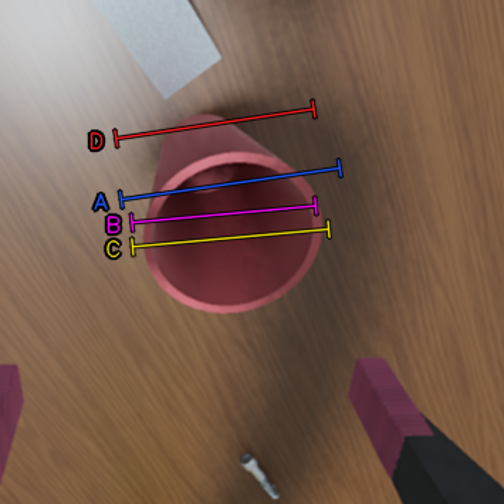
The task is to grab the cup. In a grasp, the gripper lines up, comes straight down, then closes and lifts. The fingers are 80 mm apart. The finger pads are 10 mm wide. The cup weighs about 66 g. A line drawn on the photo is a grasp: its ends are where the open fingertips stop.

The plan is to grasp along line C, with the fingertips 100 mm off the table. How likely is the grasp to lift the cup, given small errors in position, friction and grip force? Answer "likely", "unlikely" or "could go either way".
likely
